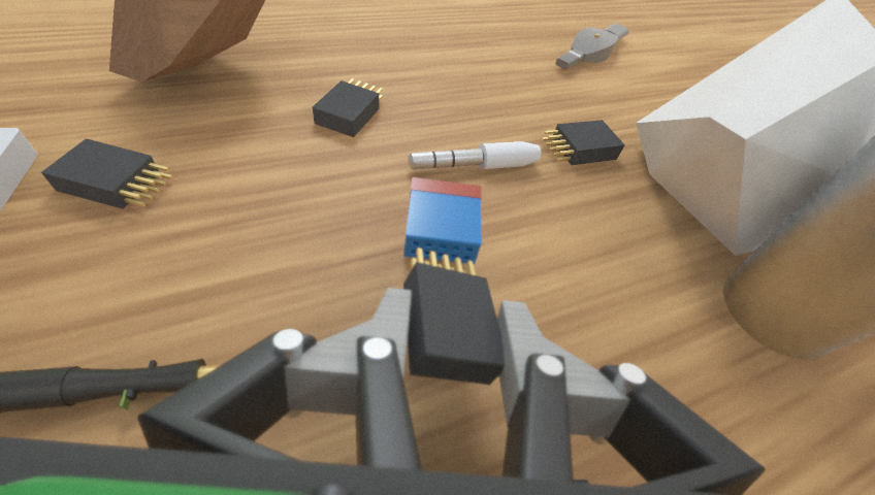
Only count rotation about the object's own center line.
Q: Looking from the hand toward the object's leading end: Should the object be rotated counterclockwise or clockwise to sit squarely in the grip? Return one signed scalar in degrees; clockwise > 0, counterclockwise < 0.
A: -17
